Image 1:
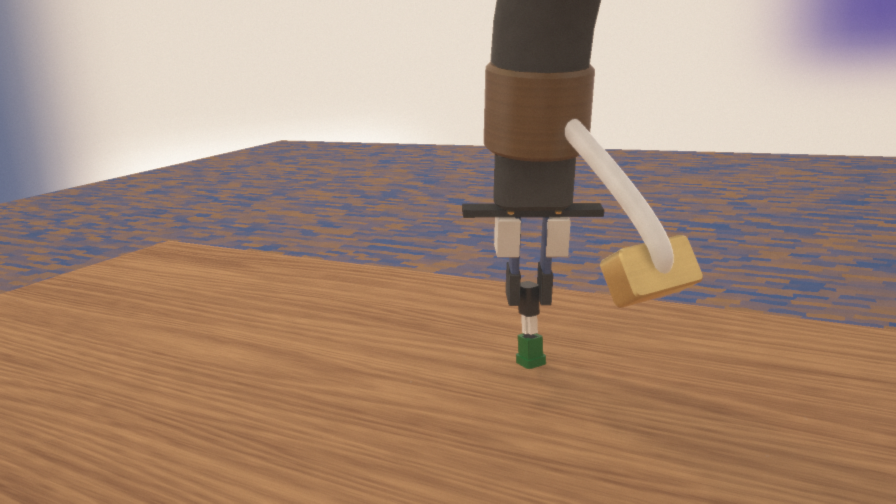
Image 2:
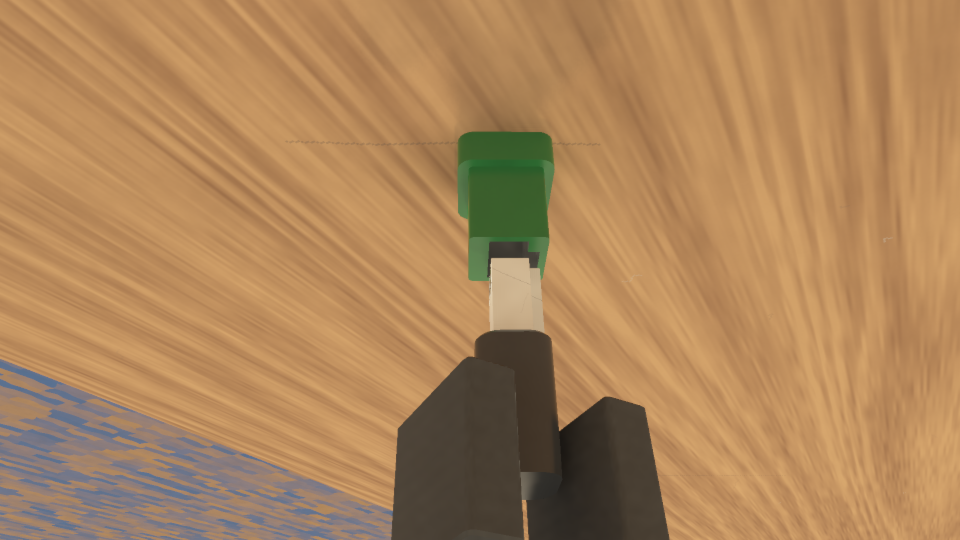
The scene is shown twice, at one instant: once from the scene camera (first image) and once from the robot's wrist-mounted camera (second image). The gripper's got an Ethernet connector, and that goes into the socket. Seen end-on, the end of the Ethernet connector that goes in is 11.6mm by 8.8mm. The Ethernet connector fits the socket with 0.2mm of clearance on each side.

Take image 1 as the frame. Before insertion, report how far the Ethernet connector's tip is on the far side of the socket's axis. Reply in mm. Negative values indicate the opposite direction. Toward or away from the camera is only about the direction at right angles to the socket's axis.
0
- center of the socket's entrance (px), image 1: [530, 335]
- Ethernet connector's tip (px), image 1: [529, 331]
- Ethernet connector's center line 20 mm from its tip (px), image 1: [528, 307]
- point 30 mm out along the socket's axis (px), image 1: [528, 298]
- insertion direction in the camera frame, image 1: [0.06, 0.96, 0.27]
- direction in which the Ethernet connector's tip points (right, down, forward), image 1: [0.07, 0.96, 0.27]
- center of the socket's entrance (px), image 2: [507, 260]
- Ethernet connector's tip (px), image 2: [508, 274]
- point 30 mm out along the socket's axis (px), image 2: [514, 415]
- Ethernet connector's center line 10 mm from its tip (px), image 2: [510, 323]
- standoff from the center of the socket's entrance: 3 mm
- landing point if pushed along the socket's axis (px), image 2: [507, 259]
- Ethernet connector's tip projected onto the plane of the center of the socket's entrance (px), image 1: [530, 335]

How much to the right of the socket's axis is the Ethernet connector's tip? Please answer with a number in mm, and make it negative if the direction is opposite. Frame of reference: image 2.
0
